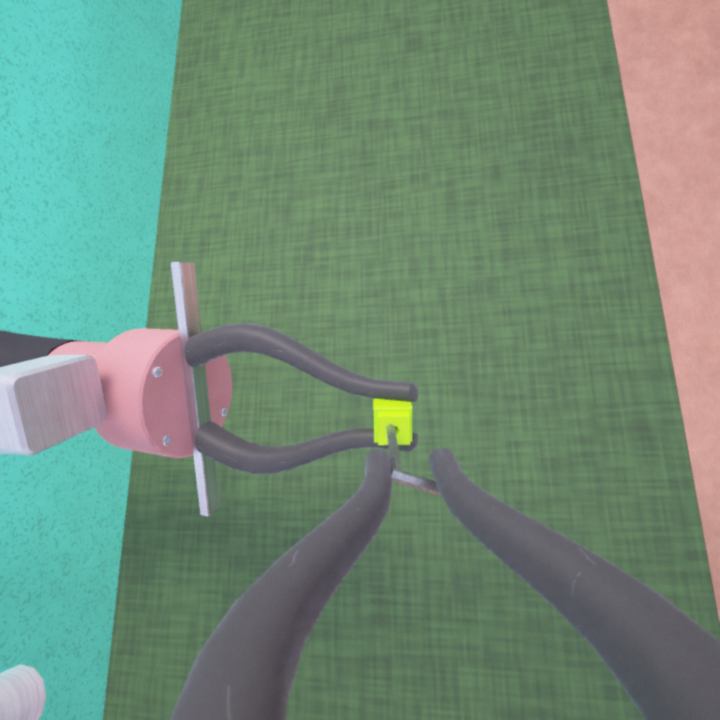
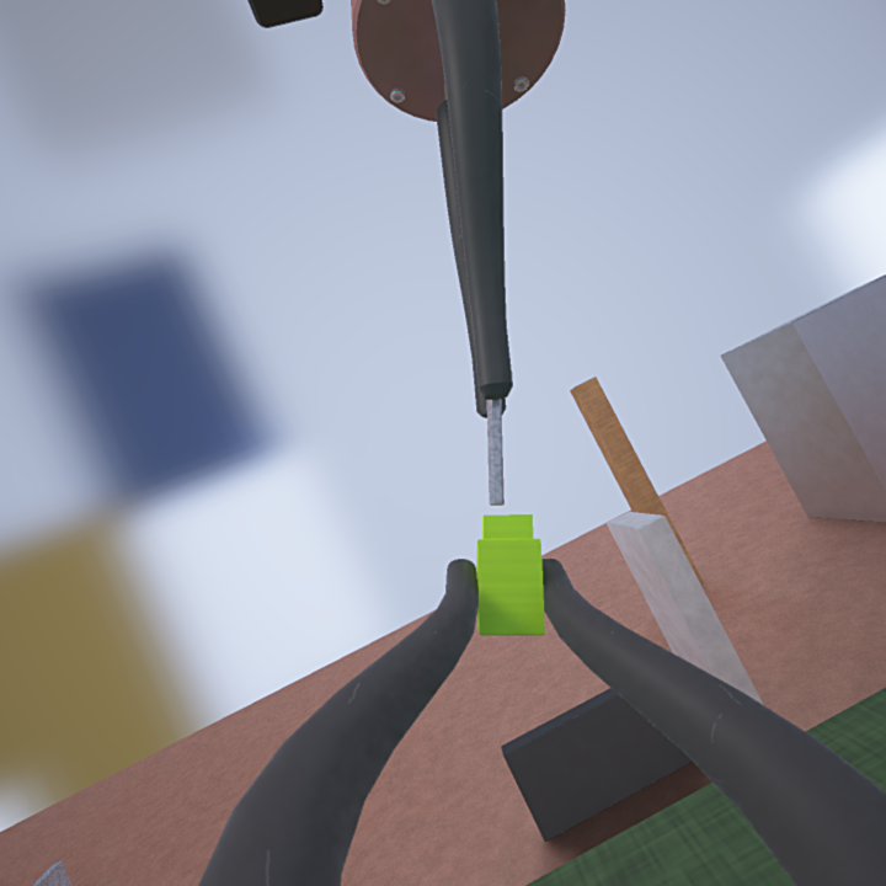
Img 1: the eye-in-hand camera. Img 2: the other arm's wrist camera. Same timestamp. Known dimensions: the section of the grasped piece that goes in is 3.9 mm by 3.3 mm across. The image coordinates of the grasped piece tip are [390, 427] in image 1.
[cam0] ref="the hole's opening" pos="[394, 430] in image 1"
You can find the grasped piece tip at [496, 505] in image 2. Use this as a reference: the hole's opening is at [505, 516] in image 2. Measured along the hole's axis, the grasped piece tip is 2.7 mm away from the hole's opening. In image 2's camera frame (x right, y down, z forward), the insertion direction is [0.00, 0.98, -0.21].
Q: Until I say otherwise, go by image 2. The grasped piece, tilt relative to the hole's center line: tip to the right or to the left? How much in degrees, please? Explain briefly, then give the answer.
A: Tip at [496, 505]
20 mm back along its center line: [494, 426]
If it were straight, that would be at [494, 426]
The difference has a component of 0.0 px to the right
At about 3.93 px/mm, that's 0.0 / 3.93 = 0.0 mm
Its back end leans asin(0.0 / 20) = 0° that way
Answer: 0 degrees
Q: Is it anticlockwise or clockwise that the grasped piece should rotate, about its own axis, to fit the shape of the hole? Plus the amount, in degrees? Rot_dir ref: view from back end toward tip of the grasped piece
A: Anticlockwise, 20 degrees
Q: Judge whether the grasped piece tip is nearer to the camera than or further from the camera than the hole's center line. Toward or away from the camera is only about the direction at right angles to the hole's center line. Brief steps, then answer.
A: Image 2: tip at [496, 505], hole at [505, 516]
Image 1: tip at [390, 427], hole at [394, 430]
Let g be the gap along the axis, d the offset away from image 2's camera, and s the offset to the right in image 2
s ≈ -2.2 mm
In image 2 it looks 2.8 mm out along the axis: 1.0 g - 0.08 d = 2.8
In image 1 it looks -1.1 mm across the axis (right is positive): 0.98 d - 0.21 s = -1.1
Solving: g = 2.7 mm, d = -1.6 mm
Answer: Nearer
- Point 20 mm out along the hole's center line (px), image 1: [397, 452]
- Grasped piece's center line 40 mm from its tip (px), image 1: [397, 478]
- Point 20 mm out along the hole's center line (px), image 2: [503, 438]
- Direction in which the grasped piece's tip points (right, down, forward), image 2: [0.00, 0.98, -0.21]
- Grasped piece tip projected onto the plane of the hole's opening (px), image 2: [497, 516]
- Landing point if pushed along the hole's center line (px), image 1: [390, 425]
